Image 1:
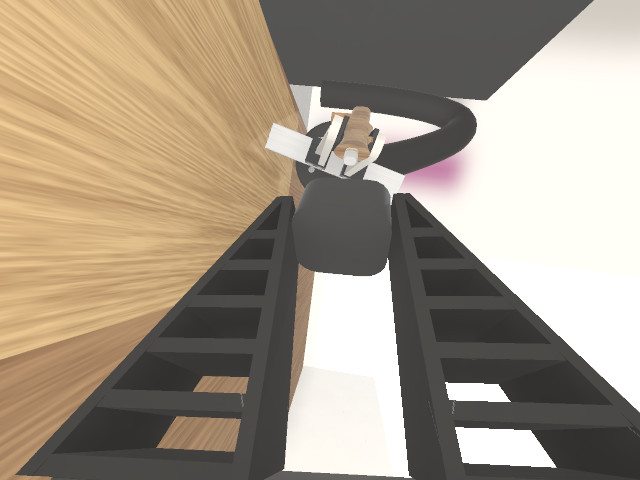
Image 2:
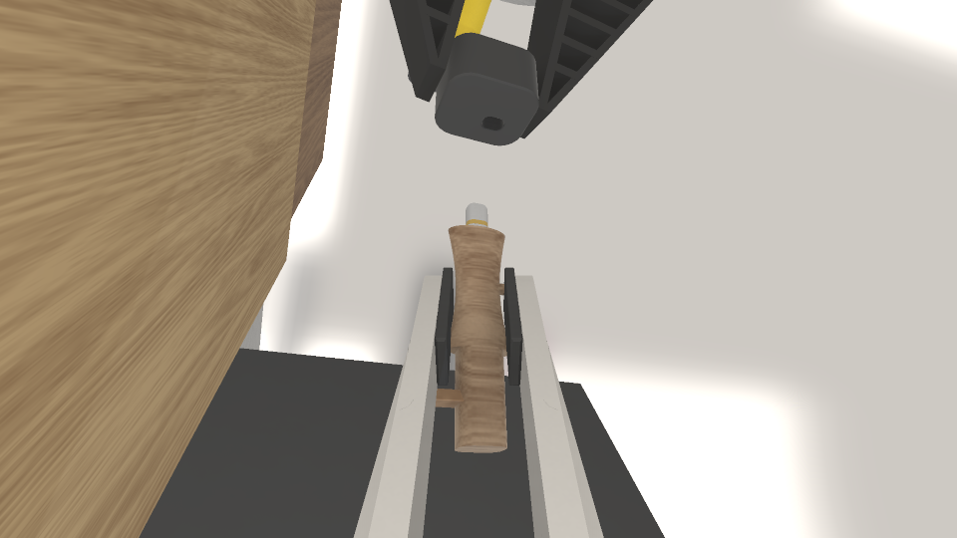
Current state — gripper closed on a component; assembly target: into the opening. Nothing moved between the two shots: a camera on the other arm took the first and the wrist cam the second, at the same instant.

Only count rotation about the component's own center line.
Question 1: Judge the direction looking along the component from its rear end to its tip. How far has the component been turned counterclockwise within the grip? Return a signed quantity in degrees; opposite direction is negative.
-18
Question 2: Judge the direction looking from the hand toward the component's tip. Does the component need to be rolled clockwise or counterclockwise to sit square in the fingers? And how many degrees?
18° counterclockwise
